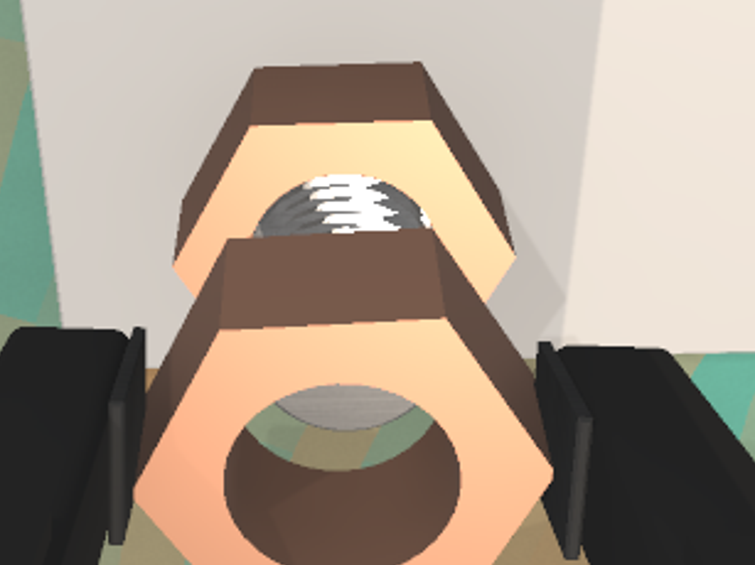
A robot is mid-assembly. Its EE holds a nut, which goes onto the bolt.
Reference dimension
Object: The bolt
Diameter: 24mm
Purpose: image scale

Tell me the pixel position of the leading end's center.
[338, 382]

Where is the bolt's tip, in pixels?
[347, 352]

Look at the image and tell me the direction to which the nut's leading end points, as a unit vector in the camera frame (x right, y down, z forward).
[0.01, -0.53, 0.85]

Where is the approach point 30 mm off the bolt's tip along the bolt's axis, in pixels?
[354, 502]

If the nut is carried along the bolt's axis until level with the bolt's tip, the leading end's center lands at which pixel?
[337, 358]

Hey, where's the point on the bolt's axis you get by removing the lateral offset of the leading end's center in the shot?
[348, 376]

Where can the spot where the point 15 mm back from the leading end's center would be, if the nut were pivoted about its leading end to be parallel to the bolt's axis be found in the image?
[340, 455]

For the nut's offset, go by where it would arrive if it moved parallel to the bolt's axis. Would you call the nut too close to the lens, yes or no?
No

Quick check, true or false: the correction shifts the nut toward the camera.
True

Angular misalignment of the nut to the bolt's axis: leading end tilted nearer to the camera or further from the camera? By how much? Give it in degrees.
0 deg
